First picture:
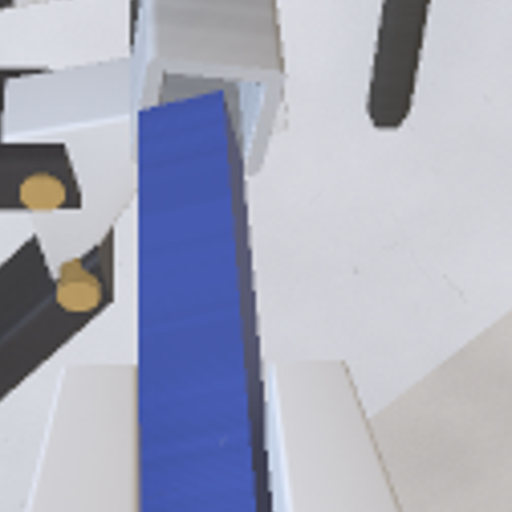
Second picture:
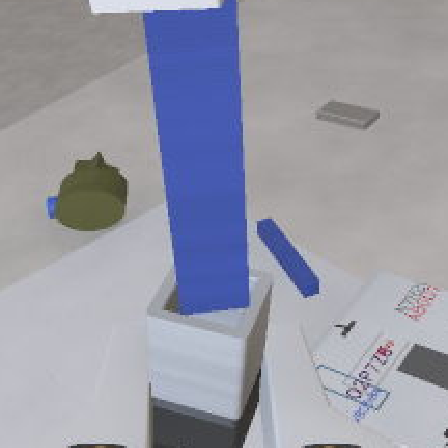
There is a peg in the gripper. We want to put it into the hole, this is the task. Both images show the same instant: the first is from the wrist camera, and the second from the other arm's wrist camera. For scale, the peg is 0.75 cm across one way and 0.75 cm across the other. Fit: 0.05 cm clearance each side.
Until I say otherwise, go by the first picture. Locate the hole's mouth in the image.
(206, 118)

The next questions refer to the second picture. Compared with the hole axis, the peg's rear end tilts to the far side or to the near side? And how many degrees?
far side, 0.4°

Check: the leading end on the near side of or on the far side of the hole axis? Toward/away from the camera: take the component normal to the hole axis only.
near side

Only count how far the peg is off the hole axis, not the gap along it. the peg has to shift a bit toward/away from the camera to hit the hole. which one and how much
away, 1 mm

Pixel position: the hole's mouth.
(211, 293)

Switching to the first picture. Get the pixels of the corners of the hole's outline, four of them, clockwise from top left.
(165, 74), (264, 85), (245, 160), (150, 151)

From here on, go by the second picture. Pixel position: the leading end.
(212, 291)

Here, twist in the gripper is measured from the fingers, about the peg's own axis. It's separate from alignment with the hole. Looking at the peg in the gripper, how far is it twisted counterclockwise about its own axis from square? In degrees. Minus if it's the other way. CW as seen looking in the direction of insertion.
15.0

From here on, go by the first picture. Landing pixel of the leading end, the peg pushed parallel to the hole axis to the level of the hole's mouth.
(190, 121)

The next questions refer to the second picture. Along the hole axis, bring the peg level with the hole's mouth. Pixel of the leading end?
(211, 302)

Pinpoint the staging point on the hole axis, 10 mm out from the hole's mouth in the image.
(214, 221)

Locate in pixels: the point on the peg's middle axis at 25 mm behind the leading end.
(193, 77)

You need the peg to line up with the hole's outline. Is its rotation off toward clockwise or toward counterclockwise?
It's off toward counterclockwise.

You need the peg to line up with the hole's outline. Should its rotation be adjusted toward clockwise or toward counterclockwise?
It should be adjusted toward clockwise.

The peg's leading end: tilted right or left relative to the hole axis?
right

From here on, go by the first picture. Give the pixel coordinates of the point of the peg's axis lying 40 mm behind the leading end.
(207, 479)

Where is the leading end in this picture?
(190, 132)

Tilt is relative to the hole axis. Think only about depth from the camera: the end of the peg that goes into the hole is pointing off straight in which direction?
Away from the camera

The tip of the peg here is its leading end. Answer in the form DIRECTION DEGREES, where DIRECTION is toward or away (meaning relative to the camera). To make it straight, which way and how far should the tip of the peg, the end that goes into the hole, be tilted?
toward 5.8
